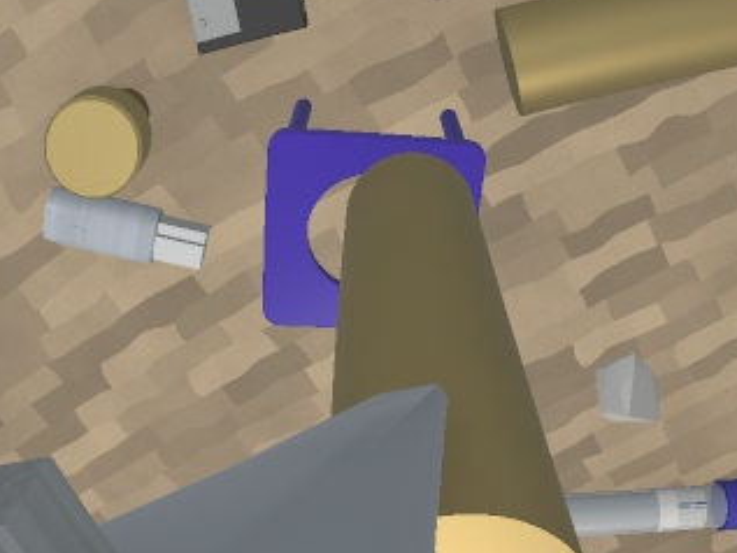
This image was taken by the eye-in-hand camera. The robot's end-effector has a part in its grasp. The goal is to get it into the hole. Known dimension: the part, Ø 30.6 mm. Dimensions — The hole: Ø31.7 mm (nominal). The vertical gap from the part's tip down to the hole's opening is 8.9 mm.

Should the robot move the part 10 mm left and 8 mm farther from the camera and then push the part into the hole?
Yes. It's already straight, so go ahead.

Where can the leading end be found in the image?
(410, 214)

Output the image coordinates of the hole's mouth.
(370, 235)

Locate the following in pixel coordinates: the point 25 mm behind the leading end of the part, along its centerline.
(414, 254)

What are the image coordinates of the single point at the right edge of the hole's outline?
(433, 229)

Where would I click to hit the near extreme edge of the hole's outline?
(365, 174)

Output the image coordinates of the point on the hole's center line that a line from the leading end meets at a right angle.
(370, 248)

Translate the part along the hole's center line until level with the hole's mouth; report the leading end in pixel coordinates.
(409, 202)

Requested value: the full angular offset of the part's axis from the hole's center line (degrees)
1
